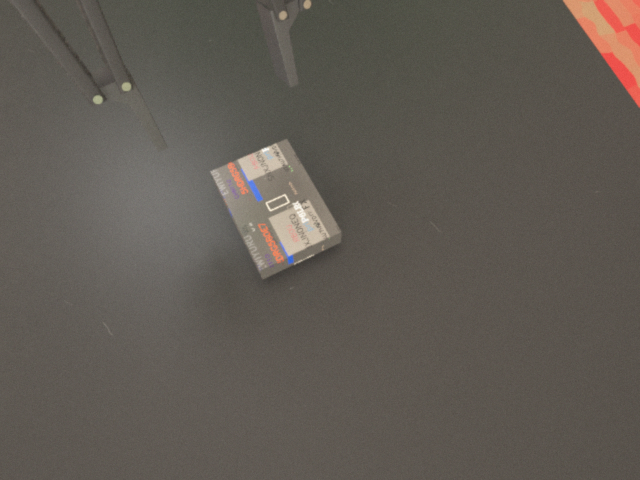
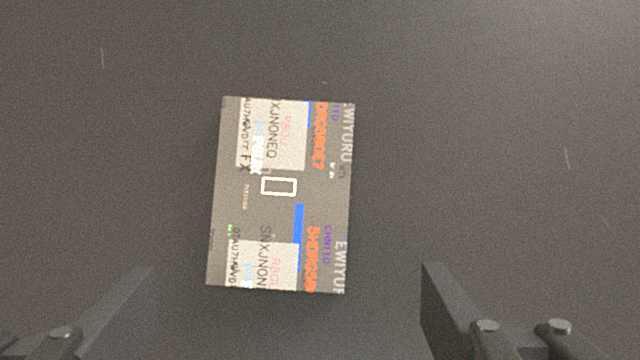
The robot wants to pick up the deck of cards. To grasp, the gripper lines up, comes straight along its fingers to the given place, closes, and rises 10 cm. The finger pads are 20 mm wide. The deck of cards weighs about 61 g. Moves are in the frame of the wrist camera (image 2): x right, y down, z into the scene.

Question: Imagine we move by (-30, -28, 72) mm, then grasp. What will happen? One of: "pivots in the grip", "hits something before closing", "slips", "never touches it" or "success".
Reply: hits something before closing

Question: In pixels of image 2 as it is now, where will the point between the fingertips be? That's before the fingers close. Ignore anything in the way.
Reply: (230, 194)

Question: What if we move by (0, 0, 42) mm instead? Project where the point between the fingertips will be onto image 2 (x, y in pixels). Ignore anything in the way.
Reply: (295, 270)

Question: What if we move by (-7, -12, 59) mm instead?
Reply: (281, 235)
